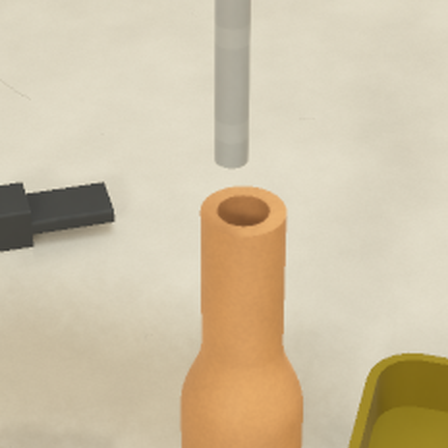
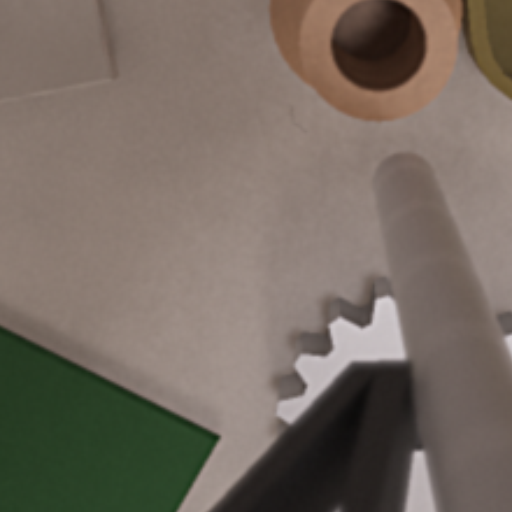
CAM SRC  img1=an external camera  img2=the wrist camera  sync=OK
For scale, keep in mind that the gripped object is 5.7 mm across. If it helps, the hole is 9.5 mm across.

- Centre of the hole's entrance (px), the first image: (243, 210)
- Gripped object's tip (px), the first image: (231, 159)
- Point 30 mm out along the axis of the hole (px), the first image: (244, 66)
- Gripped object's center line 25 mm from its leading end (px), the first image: (232, 28)
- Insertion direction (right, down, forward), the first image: [0.04, 0.83, 0.55]
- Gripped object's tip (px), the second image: (404, 183)
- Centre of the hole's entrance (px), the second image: (379, 44)
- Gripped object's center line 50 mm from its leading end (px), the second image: (449, 330)
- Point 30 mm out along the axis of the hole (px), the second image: (392, 78)
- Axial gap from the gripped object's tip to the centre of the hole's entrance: 18 mm
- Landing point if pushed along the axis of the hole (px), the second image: (395, 151)
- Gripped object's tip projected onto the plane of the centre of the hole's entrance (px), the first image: (231, 246)
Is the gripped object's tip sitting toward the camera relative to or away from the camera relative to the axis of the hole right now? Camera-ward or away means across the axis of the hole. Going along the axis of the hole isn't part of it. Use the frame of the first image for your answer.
Toward
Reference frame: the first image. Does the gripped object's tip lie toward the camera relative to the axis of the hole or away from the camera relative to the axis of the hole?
Toward
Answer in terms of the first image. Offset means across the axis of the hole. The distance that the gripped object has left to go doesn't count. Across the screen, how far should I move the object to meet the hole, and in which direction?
2 mm to the right
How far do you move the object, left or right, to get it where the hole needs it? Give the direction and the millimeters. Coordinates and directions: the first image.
2 mm right
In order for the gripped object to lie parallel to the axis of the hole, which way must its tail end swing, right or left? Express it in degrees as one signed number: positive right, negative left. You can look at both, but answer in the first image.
0
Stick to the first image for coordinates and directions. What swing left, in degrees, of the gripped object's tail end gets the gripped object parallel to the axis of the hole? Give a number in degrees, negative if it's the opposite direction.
0
